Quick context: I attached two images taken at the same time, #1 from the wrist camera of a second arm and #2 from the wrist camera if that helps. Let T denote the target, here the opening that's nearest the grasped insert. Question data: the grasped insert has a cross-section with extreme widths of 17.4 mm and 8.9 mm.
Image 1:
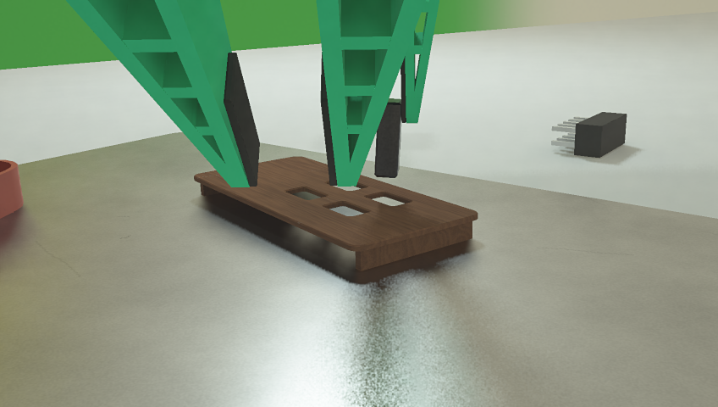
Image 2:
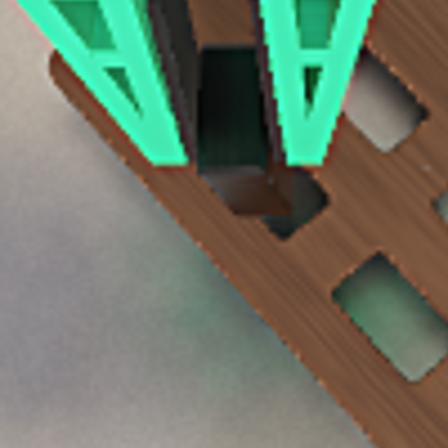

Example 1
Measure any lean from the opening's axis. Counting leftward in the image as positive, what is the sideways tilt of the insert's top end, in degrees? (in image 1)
-4°

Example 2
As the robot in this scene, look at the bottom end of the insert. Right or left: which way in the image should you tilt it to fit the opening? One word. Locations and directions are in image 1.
right

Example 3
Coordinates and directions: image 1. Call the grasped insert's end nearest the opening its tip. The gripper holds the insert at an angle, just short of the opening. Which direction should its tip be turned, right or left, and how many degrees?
Right, 4 degrees

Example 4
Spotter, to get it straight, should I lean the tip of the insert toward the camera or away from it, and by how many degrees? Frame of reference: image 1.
Away from the camera, 4°
